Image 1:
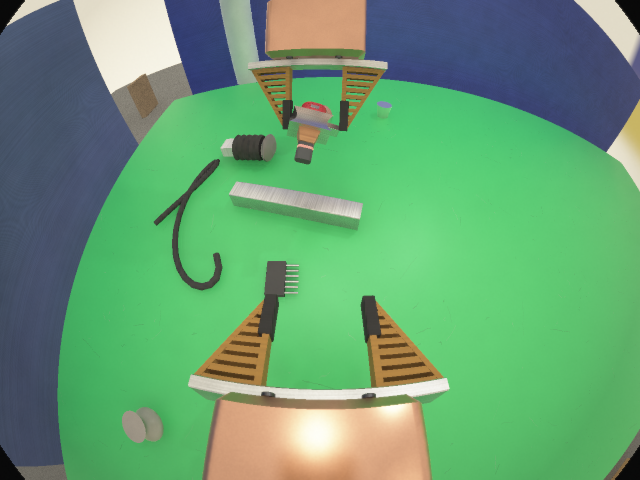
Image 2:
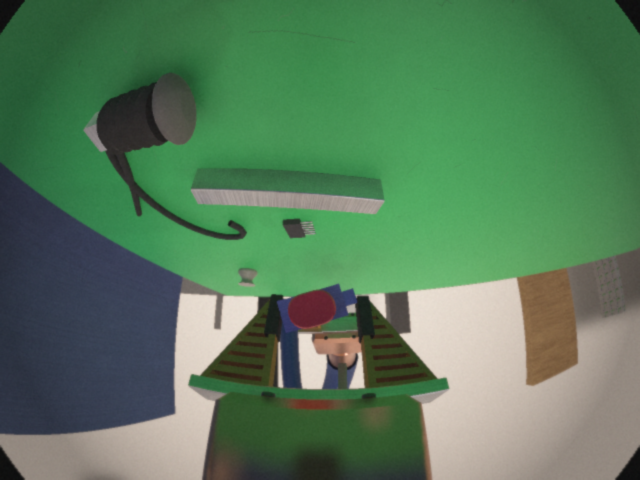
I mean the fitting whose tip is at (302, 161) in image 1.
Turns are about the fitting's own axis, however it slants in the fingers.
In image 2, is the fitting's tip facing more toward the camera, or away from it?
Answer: Away

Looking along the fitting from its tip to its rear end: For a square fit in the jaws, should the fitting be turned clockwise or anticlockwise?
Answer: Anticlockwise
